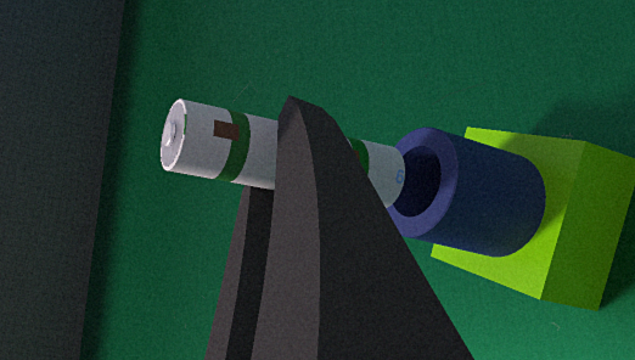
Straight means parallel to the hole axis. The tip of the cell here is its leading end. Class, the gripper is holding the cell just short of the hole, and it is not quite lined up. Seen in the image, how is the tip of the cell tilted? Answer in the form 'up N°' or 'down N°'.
up 3°
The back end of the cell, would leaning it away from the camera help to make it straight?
No
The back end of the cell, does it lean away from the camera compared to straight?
Yes
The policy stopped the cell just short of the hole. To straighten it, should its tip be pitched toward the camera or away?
Its tip should be pitched away from the camera.
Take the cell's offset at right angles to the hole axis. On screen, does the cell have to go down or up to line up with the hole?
Up
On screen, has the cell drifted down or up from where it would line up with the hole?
Down
